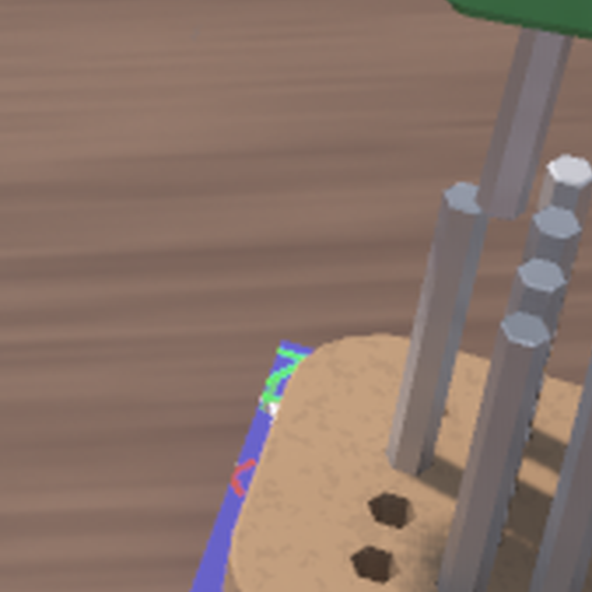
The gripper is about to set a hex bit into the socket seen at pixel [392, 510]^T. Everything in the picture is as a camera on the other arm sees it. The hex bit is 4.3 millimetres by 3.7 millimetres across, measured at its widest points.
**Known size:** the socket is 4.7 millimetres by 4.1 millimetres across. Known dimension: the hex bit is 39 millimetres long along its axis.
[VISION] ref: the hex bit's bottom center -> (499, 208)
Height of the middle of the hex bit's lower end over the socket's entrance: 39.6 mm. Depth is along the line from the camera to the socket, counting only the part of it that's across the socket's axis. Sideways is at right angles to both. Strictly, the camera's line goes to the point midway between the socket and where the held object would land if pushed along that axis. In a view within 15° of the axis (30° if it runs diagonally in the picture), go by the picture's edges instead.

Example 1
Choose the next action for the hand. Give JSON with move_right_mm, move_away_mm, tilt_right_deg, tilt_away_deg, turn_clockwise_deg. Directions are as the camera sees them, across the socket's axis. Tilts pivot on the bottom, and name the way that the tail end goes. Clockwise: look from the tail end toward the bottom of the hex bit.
{"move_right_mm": -3.1, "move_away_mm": 0.0, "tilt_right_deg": -2, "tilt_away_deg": -12, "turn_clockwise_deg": 11}
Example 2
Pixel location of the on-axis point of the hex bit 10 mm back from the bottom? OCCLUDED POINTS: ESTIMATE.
(526, 109)
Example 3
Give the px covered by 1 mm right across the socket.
11.2
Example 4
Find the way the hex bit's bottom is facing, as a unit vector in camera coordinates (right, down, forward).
[-0.09, 0.88, 0.47]
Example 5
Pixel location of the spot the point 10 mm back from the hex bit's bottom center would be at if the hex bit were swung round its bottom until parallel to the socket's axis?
(519, 122)
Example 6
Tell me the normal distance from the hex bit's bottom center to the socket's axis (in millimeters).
3.1
